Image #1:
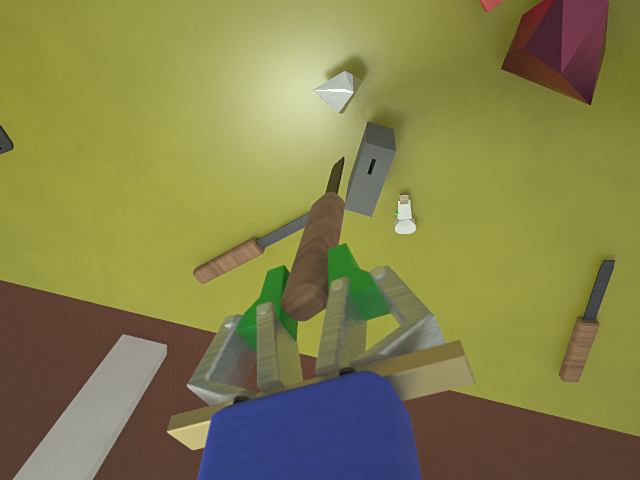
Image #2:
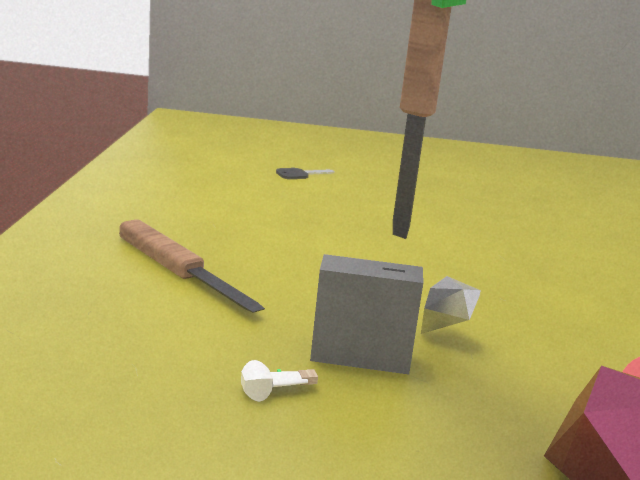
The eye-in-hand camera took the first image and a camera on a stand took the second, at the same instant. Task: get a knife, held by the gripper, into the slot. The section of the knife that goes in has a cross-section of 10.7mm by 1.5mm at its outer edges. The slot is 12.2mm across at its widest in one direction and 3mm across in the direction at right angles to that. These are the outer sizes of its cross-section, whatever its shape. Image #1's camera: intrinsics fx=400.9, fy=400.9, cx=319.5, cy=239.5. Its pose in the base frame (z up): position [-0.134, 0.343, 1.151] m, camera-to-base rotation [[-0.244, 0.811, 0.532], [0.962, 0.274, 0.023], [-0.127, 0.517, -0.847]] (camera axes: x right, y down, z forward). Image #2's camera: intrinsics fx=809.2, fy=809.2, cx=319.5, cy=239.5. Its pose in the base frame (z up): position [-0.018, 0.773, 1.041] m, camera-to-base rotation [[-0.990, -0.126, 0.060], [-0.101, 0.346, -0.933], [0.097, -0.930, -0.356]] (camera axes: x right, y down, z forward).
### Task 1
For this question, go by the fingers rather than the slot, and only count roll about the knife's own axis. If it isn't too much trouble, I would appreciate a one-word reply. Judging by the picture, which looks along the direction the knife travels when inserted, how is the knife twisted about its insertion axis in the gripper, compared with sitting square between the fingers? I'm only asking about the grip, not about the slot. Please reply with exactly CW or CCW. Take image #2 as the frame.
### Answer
CCW
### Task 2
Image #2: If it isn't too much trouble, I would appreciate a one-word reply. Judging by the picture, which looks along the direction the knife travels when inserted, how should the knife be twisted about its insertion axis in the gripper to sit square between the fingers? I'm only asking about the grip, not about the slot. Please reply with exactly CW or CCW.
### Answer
CW
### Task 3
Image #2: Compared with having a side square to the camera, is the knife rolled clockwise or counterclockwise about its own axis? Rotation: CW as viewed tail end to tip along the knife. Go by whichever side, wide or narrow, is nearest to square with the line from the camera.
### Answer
Clockwise
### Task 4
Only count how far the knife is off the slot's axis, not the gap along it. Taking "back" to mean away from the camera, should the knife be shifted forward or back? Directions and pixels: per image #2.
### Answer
forward
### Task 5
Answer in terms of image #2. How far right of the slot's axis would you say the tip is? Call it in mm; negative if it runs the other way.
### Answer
0.5
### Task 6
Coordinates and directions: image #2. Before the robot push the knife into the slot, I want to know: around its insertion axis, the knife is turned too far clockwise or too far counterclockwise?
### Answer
Too far clockwise
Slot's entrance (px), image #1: (371, 166)
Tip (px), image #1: (339, 160)
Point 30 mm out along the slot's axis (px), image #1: (370, 183)
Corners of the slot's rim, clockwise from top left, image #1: (372, 158), (376, 159), (371, 175), (367, 173)
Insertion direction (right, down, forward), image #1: [0.13, -0.52, 0.85]
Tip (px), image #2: (399, 236)
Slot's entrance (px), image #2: (393, 269)
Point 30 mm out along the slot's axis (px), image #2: (401, 217)
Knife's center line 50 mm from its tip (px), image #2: (411, 149)
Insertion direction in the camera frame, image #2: [-0.10, 0.93, 0.36]
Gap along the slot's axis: 10.5 mm
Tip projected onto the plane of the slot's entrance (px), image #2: (396, 254)
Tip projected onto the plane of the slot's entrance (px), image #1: (340, 155)
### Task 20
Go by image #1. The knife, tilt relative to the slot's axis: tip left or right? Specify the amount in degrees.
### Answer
0 degrees
